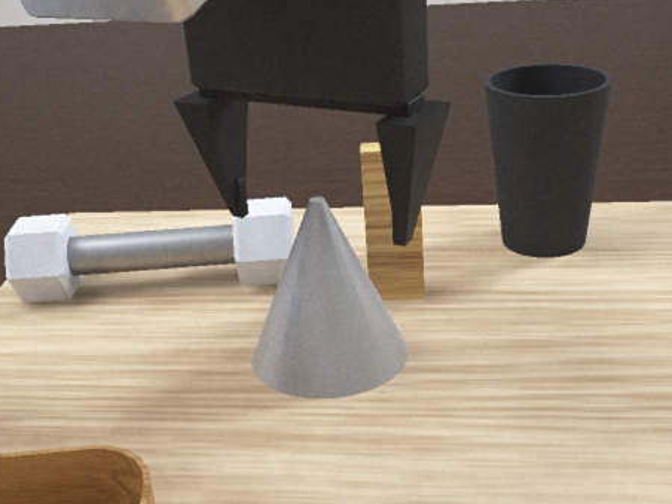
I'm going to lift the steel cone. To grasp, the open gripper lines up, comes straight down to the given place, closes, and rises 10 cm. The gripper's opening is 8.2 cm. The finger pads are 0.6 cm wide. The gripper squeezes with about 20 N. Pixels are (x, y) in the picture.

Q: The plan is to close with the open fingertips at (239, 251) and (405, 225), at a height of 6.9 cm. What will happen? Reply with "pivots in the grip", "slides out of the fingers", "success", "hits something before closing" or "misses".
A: slides out of the fingers
